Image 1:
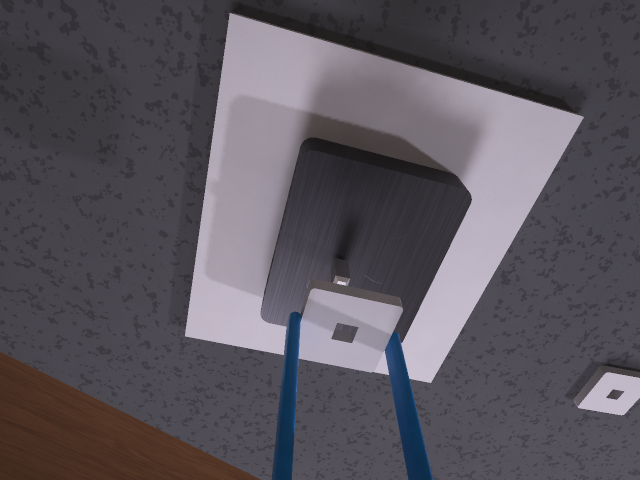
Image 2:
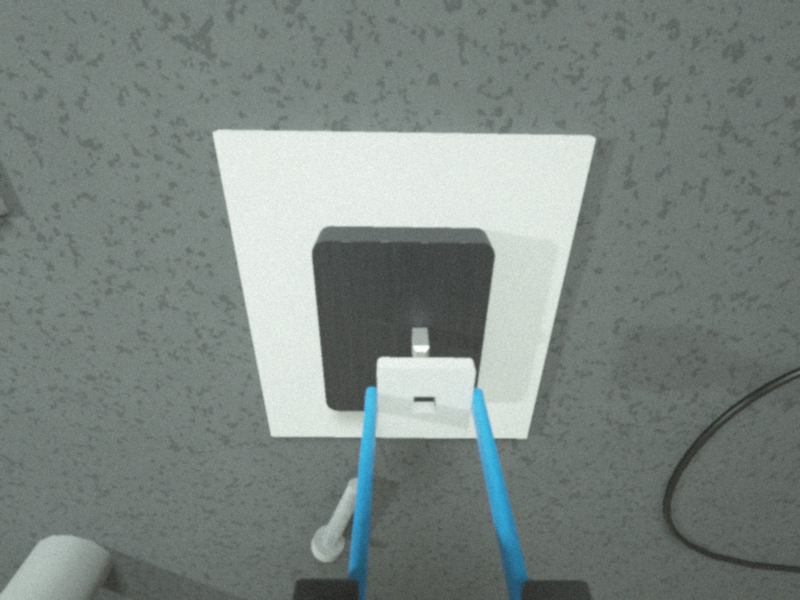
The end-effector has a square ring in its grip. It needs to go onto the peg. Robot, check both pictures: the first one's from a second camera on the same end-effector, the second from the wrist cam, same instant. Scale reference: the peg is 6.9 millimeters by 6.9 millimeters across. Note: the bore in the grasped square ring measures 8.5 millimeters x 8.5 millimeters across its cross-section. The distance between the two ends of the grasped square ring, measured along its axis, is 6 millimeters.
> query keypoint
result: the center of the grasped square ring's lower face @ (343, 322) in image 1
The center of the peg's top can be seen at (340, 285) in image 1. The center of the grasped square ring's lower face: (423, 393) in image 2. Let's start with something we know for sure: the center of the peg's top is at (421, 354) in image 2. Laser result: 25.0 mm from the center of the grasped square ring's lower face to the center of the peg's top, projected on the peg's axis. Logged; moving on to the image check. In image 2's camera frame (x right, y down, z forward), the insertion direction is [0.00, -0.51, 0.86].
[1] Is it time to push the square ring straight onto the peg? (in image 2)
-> Yes. It's lined up and straight, so push it straight on.

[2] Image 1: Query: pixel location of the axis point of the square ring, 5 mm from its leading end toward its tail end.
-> (344, 331)

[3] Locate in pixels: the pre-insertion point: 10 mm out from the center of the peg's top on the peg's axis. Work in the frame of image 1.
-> (342, 299)

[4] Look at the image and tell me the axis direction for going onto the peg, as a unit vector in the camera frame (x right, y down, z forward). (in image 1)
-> [0.00, -0.51, 0.86]

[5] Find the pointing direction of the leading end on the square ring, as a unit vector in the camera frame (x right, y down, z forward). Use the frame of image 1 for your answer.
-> [0.00, -0.50, 0.86]

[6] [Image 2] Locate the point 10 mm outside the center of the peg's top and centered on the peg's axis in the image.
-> (422, 369)

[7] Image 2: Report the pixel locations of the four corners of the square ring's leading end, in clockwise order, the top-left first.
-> (377, 357), (473, 357), (464, 426), (378, 425)

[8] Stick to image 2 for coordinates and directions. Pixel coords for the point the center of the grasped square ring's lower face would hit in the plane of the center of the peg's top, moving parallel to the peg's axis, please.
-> (420, 354)

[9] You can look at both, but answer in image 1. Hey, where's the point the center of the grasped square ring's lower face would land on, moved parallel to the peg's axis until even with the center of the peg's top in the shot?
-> (341, 284)
